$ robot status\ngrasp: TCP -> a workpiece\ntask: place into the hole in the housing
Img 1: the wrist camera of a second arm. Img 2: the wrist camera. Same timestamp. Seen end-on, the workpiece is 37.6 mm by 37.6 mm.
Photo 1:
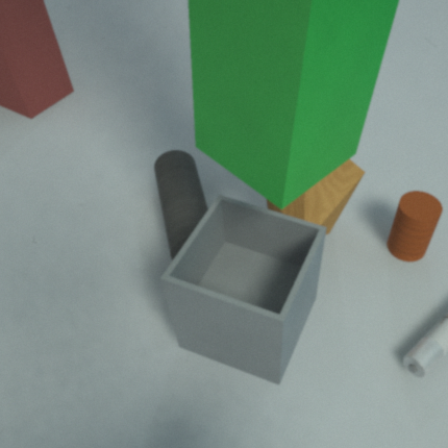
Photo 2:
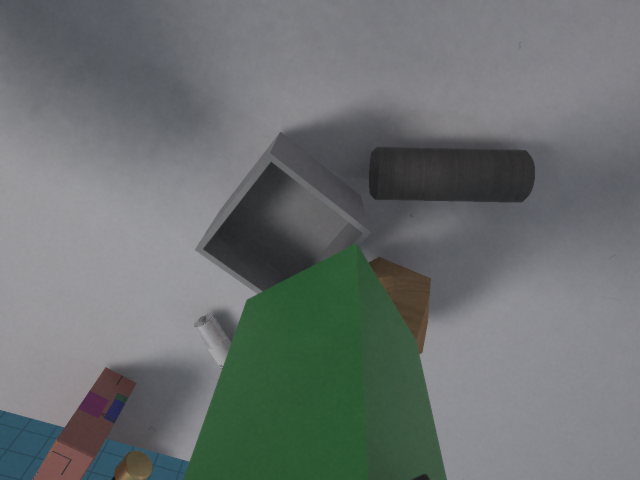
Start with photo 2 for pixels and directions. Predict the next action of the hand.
Tilt the workpiece's rear end 2.5° right and 3.4° towards the camera, pivoting on its tip. Twist it 20.4° counterclockwise, as seen from its rear end. Move the workpiece 17.7 mm left and 14.0 mm towards the camera. Then push it straight in.

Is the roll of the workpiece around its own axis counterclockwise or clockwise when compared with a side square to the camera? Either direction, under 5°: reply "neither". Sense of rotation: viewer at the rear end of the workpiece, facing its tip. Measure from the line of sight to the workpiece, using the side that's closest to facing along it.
counterclockwise

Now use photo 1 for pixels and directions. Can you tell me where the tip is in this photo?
(277, 150)

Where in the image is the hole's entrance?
(247, 251)

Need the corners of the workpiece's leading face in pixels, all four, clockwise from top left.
(195, 146), (273, 102), (355, 154), (281, 209)

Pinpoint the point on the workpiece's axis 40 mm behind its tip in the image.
(291, 33)

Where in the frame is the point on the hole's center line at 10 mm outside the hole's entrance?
(247, 232)

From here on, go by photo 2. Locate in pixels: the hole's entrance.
(282, 241)

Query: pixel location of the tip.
(332, 320)

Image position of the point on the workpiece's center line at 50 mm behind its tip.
(326, 450)

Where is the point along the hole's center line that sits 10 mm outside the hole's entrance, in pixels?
(280, 252)

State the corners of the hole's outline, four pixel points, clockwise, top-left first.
(271, 161), (362, 233), (292, 312), (202, 249)

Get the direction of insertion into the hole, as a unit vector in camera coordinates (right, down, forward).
[0.00, -0.35, 0.94]

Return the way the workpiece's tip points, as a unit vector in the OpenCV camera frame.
[0.05, -0.40, 0.91]

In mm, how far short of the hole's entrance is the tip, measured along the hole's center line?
27.7 mm

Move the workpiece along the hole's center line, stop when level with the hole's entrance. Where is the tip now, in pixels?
(330, 281)

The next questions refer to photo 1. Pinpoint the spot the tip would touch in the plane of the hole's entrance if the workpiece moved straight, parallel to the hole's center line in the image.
(275, 209)

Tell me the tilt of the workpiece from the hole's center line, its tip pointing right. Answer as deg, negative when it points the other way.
-3.9

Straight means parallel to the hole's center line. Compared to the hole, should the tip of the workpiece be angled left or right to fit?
Right.
